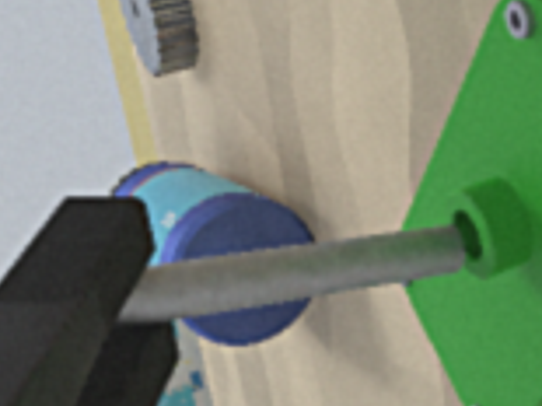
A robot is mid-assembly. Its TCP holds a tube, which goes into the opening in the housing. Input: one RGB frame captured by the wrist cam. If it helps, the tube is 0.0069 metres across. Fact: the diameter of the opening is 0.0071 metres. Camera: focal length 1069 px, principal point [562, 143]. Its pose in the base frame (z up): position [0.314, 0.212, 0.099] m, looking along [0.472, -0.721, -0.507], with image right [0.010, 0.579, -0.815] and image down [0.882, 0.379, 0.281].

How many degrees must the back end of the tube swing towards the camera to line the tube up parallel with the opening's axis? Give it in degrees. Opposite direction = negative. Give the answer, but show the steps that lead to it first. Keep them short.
If it were straight, the tube would be seen about 67° from end-on
It's seen about 63° from end-on
Its back end leans 67 - 63 = 4° closer to the camera, so its leading end points farther from the camera
Answer: -4
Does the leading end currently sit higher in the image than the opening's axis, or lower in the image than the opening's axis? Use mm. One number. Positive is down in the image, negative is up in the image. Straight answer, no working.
0.9
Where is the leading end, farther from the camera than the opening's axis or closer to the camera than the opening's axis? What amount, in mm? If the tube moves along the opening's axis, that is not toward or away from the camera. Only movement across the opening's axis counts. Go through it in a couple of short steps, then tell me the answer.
Leading end at [452, 248], opening at [467, 236]
Gap along the axis ≈ 0.9 mm
Pushed straight in, it lands at [457, 246]
Its miss has a component of 12.4 px farther from the camera
Scale that way ≈ 2.91 px/mm
Offset = 12.4 / 2.91 = 4.3 mm
Answer: 4.3 mm farther
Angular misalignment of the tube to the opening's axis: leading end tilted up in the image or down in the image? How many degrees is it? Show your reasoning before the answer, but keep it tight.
Leading end at [452, 248]
30 mm back along its center line: [238, 280]
If it were straight, that would be at [245, 327]
The difference has a component of 46.1 px up in the image
At about 8.0 px/mm, that's 46.1 / 8.0 = 5.8 mm
Its back end leans asin(5.8 / 30) = 11° that way, so its leading end points down in the image
Answer: 11° down
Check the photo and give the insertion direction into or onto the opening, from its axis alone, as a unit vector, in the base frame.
[0.00, 0.00, -1.00]
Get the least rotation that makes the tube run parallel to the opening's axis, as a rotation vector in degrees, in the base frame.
[-3, 11, 0]
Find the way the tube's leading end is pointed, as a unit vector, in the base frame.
[0.20, 0.05, -0.98]
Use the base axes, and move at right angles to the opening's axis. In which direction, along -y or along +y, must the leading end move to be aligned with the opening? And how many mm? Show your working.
Move down in the image ≈ -0.9 mm, along [0.80, 0.60, 0.00]
Move farther from the camera ≈ -4.3 mm, along [0.60, -0.80, 0.00]
y: -0.9 × 0.6 + -4.3 × -0.8 = 2.9 mm
Answer: 2.9 mm +y
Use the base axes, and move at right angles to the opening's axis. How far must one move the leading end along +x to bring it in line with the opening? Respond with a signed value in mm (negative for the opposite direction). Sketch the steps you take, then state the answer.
Move down in the image ≈ -0.9 mm, along [0.80, 0.60, 0.00]
Move farther from the camera ≈ -4.3 mm, along [0.60, -0.80, 0.00]
x: -0.9 × 0.8 + -4.3 × 0.6 = -3.3 mm
Answer: -3.3
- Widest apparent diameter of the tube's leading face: 49 px
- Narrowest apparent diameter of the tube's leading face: 22 px
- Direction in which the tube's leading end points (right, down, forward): [0.83, -0.08, 0.55]
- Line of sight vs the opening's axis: 66°
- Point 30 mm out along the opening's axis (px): [256, 315]
